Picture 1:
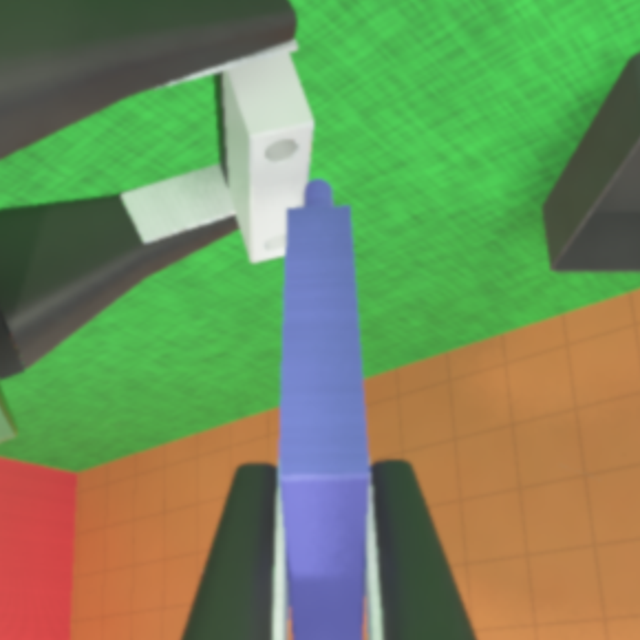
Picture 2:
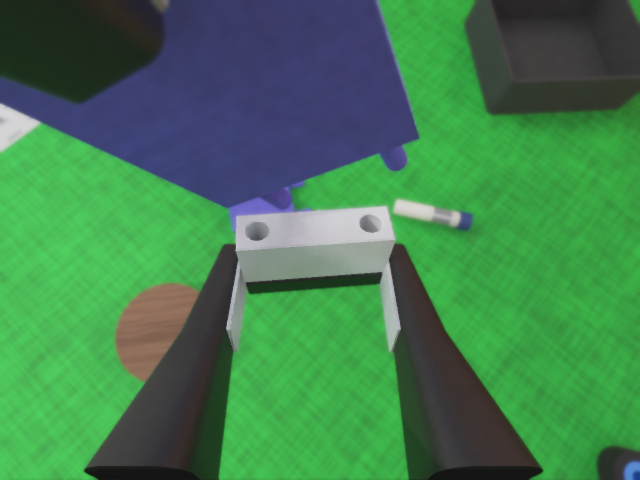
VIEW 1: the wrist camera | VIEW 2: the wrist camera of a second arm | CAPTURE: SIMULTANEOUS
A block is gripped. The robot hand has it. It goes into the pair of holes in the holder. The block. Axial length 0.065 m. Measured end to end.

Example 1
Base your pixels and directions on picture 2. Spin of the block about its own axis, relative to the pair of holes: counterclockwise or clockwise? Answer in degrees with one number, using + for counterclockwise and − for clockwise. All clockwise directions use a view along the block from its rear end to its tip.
+0.9

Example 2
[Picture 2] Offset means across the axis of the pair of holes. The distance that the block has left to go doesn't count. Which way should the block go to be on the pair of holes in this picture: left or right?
left

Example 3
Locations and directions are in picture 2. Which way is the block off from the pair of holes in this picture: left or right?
right

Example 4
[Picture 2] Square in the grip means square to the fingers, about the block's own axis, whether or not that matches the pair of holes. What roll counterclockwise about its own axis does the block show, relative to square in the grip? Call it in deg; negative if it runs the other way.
0.0

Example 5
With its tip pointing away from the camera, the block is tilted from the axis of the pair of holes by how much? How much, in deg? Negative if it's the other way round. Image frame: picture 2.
+22.9

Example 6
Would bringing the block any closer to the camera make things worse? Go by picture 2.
No

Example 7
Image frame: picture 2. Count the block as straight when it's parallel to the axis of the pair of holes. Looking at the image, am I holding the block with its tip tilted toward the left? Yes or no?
No

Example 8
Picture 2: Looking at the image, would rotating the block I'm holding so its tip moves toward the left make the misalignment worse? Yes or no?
No
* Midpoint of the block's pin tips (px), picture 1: (319,260)
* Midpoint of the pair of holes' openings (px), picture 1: (279,202)
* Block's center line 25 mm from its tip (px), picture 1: (321,356)
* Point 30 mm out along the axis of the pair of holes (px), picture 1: (334,363)
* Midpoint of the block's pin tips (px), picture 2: (337,182)
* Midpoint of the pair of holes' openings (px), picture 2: (314,226)
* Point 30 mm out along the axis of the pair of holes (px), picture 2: (318,116)
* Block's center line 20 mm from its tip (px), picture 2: (296,141)
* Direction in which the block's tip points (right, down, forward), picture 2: [0.40, 0.19, 0.90]
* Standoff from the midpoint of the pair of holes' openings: 9.4 mm
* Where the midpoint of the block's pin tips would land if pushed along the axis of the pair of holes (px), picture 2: (334,209)
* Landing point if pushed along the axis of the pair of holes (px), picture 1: (303,213)

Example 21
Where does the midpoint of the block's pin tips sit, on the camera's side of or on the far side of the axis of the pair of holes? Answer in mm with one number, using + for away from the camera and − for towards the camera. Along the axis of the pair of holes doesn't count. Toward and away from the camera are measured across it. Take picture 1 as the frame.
+6.1

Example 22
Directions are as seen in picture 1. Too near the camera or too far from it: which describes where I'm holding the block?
Too far from it.
